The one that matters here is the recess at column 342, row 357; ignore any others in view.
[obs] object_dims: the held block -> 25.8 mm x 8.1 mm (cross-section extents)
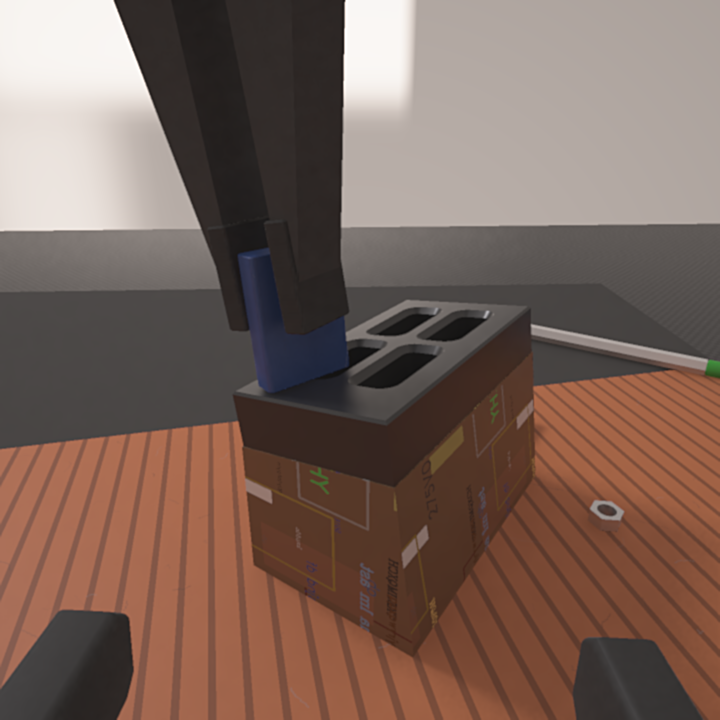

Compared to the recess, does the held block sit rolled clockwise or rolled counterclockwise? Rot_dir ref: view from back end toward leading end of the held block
Clockwise

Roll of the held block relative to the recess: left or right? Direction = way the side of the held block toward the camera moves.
Left

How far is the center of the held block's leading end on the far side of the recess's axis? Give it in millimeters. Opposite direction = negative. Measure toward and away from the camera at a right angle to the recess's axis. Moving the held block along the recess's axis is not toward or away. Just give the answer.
-11.7

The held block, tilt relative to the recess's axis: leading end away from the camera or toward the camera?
Away

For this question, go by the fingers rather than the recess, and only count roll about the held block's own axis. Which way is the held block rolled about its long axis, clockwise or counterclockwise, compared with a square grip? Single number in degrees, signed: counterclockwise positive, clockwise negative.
-19.0
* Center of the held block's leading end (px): [305, 375]
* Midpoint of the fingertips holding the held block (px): [289, 322]
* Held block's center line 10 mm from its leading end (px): [300, 341]
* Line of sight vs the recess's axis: 70.5 degrees
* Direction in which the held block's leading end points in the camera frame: [0.08, 0.93, 0.36]
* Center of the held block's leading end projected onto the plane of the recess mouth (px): [305, 377]
